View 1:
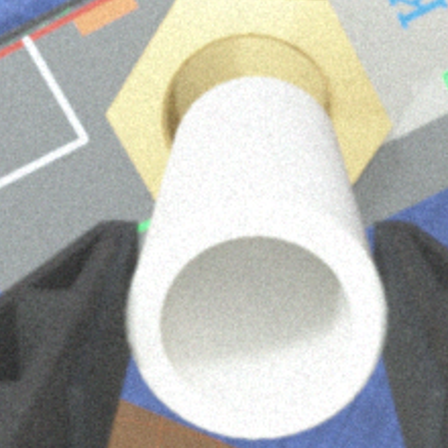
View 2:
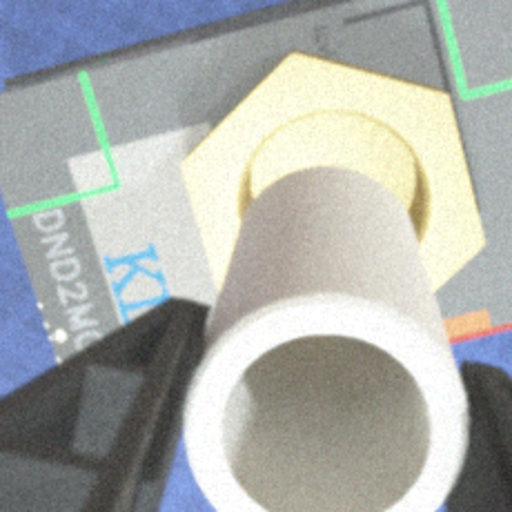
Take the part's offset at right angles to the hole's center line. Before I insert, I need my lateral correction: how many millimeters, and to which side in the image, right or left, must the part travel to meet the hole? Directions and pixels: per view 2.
2 mm, right
